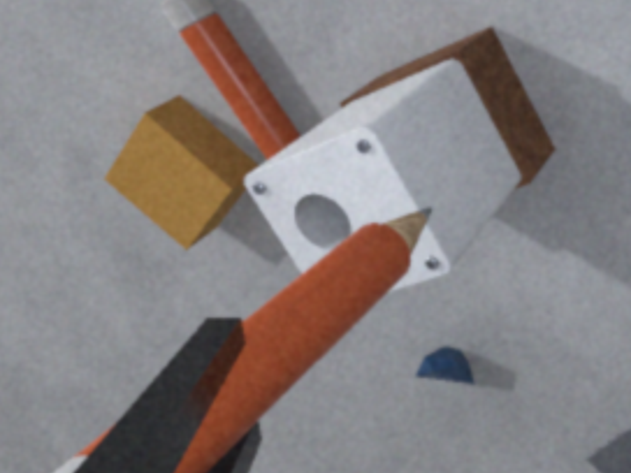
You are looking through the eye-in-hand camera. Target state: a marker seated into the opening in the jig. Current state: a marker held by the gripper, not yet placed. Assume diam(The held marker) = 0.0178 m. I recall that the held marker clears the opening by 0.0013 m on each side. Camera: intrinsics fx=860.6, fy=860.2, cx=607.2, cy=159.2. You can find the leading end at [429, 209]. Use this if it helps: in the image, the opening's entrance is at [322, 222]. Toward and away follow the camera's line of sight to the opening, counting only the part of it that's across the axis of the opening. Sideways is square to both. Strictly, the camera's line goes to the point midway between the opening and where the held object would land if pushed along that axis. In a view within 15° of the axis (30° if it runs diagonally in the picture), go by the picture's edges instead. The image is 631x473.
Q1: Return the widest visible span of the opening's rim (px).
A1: 64
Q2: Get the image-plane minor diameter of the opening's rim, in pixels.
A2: 47
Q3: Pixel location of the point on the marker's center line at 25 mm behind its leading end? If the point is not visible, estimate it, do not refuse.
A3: [389, 245]
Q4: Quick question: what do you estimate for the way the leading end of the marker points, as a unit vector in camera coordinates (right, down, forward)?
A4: [0.26, -0.34, 0.90]
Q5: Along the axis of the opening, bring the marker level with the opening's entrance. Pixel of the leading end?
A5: [434, 204]
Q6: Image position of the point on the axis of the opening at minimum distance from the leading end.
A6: [316, 227]
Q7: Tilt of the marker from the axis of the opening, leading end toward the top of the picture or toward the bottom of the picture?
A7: Down
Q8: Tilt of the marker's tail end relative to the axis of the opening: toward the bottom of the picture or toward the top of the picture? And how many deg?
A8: 3° up
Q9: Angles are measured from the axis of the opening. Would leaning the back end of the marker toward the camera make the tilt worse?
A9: Yes
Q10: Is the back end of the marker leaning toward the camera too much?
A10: Yes
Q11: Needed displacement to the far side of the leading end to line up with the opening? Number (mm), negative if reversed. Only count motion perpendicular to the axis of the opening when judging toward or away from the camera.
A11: 36.9
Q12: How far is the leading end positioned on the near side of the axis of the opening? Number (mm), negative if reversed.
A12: 36.9
